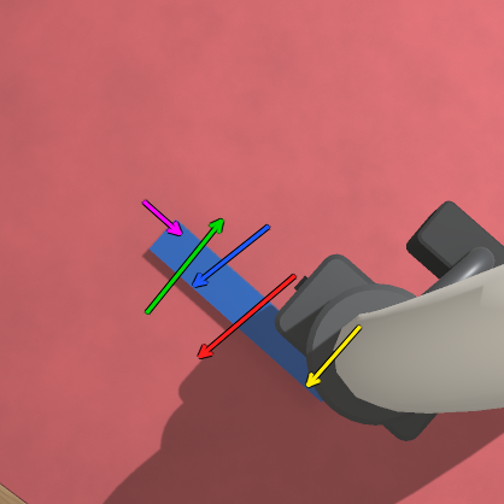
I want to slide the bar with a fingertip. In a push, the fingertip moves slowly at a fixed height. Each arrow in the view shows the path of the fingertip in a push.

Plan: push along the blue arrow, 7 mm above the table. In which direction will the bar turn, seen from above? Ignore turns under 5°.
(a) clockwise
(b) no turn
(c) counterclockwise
c
